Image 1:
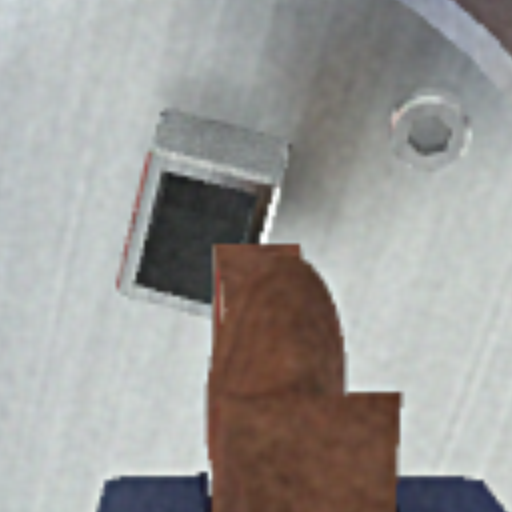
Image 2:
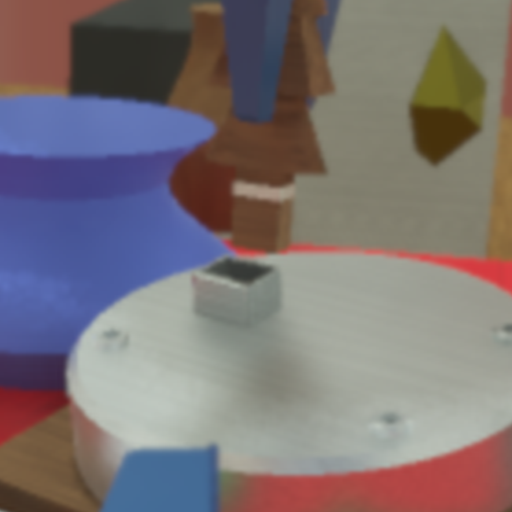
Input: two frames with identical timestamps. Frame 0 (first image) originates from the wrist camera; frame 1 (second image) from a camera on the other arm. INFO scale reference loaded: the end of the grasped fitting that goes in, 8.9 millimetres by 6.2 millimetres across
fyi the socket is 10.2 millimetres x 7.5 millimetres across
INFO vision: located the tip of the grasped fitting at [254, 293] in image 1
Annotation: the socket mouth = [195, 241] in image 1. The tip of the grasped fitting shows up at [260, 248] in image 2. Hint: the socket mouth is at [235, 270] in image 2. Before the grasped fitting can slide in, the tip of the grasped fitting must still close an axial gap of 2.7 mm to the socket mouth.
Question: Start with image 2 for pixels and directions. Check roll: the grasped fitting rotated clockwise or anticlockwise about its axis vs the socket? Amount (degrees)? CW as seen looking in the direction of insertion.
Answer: 11.8° anticlockwise
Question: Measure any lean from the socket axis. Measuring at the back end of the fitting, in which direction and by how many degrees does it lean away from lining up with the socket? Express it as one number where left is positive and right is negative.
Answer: -6.8°
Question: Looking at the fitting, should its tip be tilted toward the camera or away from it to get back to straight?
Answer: away
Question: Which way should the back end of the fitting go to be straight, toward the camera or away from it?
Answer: Toward the camera, by 9.2°.
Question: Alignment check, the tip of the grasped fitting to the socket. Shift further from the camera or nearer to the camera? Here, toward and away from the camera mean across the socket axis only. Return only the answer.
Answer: nearer
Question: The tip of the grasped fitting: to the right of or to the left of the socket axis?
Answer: right
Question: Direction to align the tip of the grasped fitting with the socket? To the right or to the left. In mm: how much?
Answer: 5 mm left
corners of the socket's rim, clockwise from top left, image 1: [162, 169], [259, 195], [226, 309], [133, 284]
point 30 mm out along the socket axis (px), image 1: [133, 458]
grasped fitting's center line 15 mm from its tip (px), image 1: [275, 405]
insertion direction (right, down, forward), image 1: [0.20, -0.52, 0.83]
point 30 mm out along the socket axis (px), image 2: [226, 107]
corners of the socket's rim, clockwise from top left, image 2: [200, 271], [226, 257], [271, 268], [245, 283]
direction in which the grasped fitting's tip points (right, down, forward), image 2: [-0.06, 0.95, 0.30]
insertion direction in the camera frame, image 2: [0.06, 0.89, 0.45]
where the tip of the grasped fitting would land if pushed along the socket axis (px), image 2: [260, 261]
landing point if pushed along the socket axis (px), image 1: [257, 276]
